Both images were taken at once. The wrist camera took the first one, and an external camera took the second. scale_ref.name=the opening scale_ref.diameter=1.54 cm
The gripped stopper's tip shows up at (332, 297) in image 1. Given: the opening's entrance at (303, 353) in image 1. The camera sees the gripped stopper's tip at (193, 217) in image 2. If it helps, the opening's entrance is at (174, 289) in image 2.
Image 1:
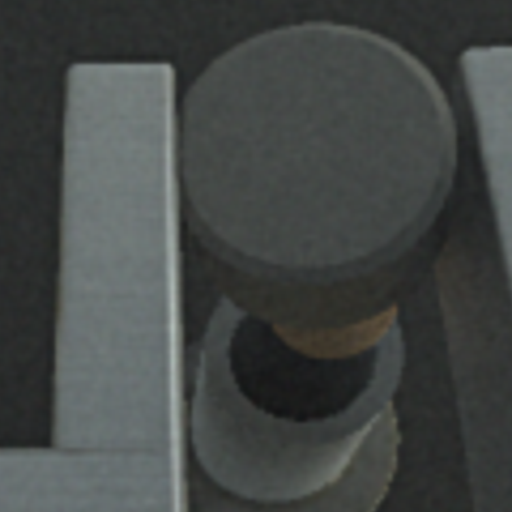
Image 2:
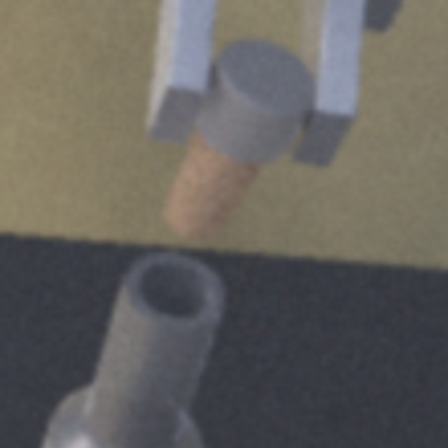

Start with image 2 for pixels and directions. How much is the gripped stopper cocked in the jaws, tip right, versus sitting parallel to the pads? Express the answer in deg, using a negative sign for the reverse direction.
-8
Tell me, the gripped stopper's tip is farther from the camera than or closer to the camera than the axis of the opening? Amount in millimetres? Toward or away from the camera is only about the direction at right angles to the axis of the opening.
0.3 mm closer
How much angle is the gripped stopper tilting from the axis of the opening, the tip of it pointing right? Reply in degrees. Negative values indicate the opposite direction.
-8
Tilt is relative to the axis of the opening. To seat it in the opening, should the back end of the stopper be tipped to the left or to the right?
left
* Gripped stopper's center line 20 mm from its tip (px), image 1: (323, 235)
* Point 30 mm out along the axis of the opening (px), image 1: (333, 275)
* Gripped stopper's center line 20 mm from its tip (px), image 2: (228, 150)
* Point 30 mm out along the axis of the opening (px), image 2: (205, 189)
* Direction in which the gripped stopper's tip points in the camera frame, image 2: [-0.25, 0.63, 0.74]
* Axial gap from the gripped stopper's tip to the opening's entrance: 21.8 mm
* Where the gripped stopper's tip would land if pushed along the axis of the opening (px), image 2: (170, 289)
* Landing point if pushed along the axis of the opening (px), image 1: (310, 351)
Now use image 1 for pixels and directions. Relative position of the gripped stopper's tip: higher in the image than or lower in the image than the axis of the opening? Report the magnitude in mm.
0.2 mm higher
